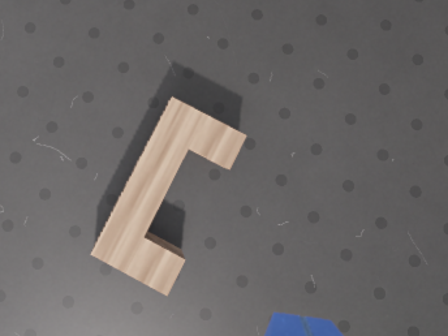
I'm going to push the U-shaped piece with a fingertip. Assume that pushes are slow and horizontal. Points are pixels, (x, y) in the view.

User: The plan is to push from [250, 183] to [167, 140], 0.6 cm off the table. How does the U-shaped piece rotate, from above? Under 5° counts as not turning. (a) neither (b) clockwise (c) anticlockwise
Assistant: c
